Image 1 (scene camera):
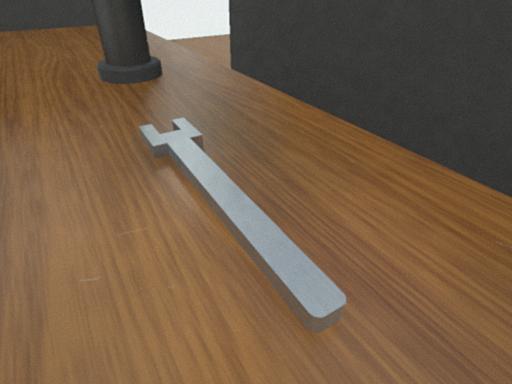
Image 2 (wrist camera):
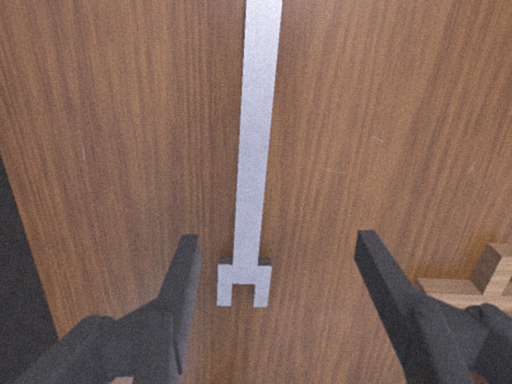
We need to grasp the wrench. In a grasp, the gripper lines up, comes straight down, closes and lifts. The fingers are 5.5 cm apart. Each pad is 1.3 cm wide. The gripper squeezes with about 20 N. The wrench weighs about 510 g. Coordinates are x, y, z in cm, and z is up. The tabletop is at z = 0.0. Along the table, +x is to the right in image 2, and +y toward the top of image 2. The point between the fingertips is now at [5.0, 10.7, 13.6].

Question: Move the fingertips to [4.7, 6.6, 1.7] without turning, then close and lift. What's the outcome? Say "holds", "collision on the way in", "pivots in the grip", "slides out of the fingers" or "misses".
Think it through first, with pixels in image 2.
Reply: Open fingertips: [219, 192] and [296, 191]
Their height above the table: 1.7 cm
Way in: clear.
Between the pads: nothing. They close 0.5 cm short of it.
Answer: misses
